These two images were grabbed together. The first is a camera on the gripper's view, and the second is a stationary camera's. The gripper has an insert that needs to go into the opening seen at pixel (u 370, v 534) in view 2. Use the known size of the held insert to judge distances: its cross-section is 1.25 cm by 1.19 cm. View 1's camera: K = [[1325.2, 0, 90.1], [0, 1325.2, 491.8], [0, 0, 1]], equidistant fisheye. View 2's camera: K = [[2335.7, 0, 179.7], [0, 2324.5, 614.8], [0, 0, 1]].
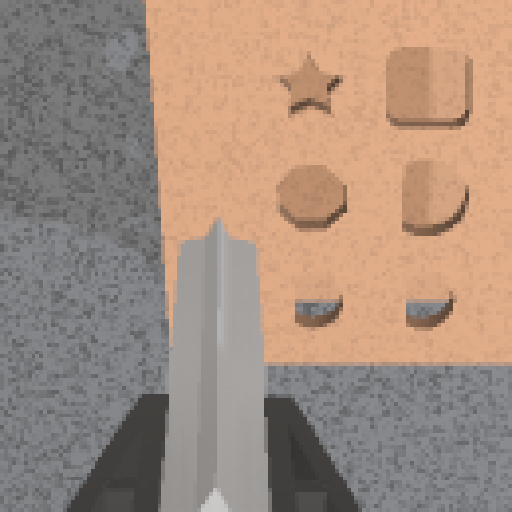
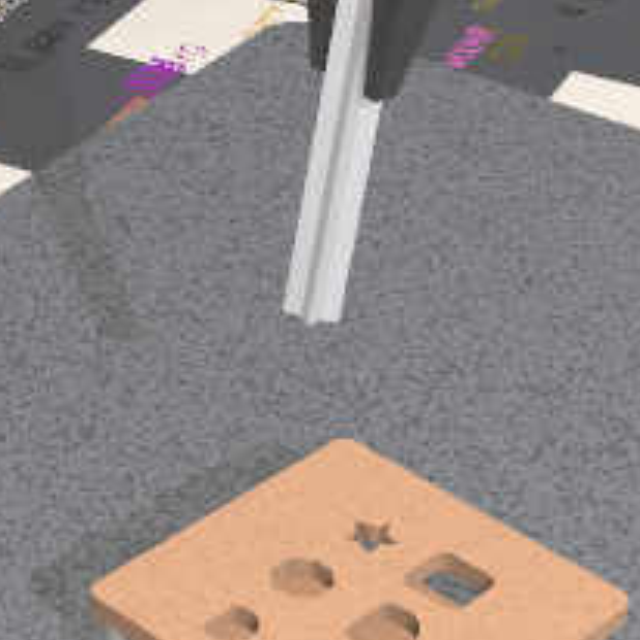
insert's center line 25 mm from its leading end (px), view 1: (217, 314)
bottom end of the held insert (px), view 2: (312, 311)
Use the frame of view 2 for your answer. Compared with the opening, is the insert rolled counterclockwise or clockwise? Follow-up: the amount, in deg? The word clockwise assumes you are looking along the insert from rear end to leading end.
3 deg clockwise
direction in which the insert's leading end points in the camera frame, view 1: [0.09, -0.51, 0.85]
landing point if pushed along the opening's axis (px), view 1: (235, 133)
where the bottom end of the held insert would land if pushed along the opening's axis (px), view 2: (296, 522)
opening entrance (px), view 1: (308, 88)
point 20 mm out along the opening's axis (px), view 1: (309, 121)
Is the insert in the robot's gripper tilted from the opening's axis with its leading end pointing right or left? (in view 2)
left
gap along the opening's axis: 58.6 mm
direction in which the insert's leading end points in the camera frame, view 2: [-0.12, 0.77, 0.63]
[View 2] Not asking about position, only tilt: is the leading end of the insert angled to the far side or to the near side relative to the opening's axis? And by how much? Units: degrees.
1 deg to the near side
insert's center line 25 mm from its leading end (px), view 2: (330, 212)
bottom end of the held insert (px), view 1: (217, 254)
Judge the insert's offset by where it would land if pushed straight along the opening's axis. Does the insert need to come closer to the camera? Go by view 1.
Yes.
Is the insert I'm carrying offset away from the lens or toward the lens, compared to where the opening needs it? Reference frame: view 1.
It's offset away from the lens.
